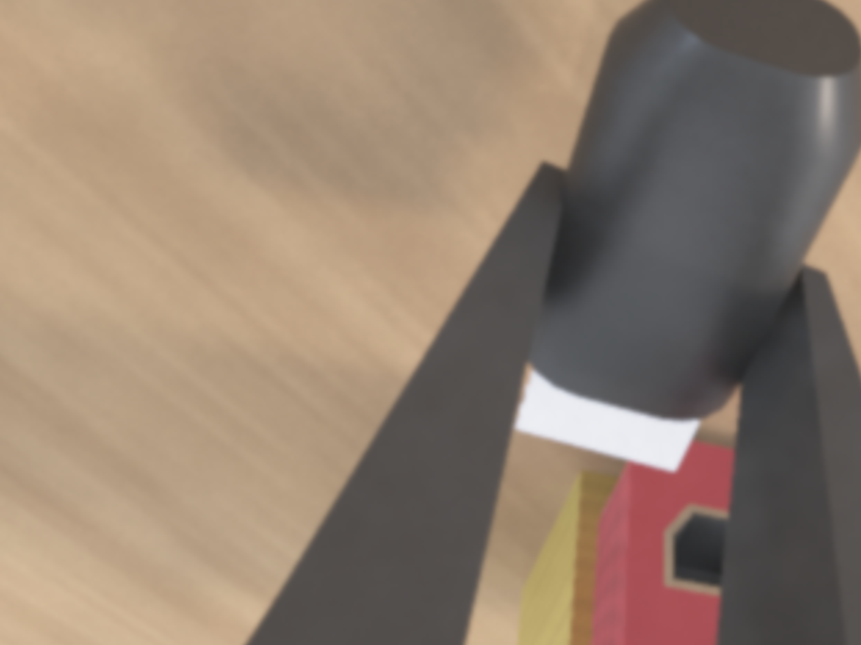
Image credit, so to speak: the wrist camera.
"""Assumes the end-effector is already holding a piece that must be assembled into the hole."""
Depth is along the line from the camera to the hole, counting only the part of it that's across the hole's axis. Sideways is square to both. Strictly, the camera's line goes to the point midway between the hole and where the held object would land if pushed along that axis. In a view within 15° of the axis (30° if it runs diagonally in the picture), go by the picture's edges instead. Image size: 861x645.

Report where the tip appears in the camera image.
(603, 414)
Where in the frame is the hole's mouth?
(740, 556)
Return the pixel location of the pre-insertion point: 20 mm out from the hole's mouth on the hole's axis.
(808, 450)
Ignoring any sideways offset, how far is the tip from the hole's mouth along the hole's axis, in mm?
23.1 mm
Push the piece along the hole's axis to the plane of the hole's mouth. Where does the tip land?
(538, 547)
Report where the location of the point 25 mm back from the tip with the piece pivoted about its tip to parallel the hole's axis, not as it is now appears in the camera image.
(689, 237)
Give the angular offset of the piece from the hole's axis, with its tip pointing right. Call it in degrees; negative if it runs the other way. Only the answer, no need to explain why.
1
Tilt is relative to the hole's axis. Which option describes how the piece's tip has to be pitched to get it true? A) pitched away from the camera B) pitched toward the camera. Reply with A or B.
B
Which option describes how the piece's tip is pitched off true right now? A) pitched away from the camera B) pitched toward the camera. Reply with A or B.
A
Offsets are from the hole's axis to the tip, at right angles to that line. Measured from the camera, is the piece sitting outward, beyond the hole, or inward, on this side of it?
Inward
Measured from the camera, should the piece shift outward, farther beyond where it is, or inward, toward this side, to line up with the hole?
Outward
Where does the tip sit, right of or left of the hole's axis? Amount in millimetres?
20.1 mm left
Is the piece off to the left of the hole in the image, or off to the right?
It's off to the left.
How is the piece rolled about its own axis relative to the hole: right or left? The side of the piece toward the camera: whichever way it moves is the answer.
left
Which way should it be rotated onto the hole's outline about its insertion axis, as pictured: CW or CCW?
CCW
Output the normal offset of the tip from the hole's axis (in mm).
24.0
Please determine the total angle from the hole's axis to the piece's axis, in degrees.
7
